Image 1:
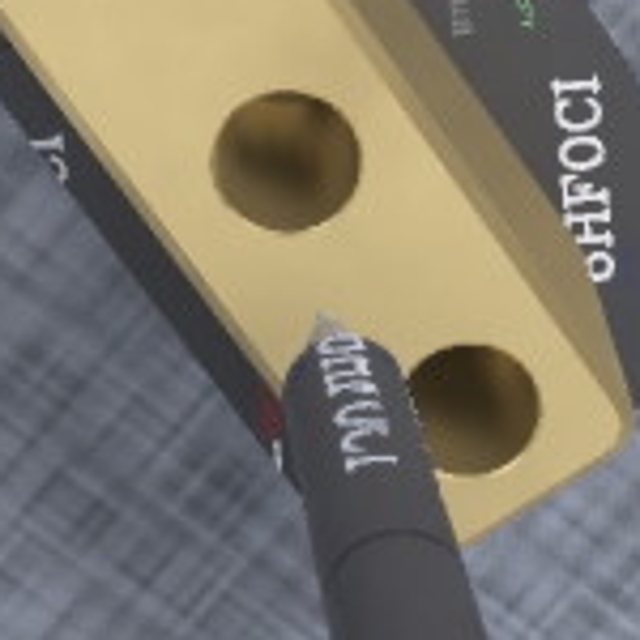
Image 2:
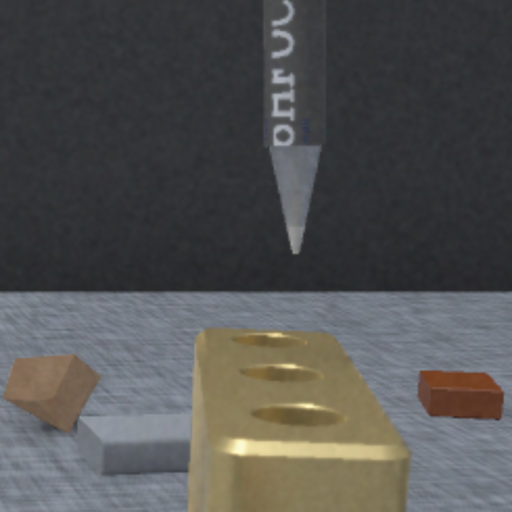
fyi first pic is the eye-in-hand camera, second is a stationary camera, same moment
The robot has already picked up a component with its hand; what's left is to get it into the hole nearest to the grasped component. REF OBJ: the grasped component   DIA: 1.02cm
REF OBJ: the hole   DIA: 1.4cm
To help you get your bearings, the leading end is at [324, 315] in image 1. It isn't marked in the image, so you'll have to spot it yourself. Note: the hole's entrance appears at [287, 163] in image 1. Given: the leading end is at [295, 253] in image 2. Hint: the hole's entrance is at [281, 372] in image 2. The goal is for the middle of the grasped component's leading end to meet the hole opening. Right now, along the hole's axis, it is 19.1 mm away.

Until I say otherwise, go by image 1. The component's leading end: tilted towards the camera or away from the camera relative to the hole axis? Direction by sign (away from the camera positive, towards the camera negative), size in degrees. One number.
0
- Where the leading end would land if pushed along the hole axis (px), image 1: [322, 245]
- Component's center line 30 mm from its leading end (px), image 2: [295, 69]
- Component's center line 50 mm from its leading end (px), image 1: [390, 570]
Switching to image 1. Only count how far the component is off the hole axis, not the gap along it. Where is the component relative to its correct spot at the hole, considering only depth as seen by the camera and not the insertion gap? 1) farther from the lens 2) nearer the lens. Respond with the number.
1
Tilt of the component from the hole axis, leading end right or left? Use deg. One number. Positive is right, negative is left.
-5
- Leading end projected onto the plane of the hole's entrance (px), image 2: [288, 363]
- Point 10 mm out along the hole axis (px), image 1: [286, 196]
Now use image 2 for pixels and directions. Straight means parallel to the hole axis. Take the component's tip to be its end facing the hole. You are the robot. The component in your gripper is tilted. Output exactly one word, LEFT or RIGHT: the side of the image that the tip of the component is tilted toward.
RIGHT
